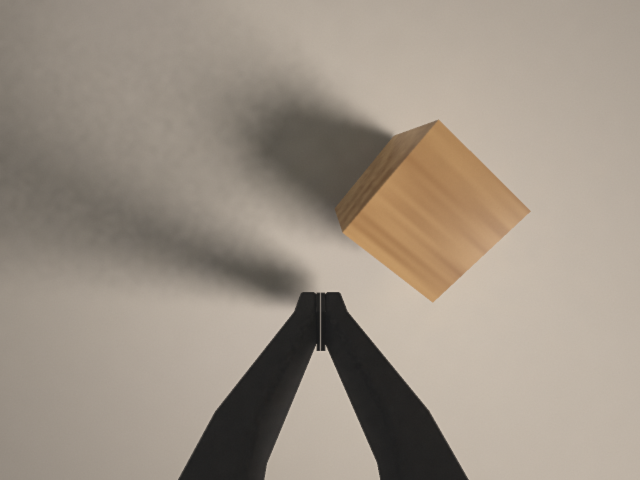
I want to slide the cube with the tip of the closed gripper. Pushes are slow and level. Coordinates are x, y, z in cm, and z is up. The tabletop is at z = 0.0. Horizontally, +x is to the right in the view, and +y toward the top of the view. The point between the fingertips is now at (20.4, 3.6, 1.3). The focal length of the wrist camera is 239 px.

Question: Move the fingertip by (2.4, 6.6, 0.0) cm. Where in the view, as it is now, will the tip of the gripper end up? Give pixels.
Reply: (372, 189)

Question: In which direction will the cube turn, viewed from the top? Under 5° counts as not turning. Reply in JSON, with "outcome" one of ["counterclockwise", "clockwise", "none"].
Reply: {"outcome": "clockwise"}

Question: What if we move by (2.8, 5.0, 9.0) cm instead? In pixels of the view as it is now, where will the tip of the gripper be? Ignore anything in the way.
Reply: (540, 383)

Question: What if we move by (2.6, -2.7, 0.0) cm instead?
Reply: (364, 349)
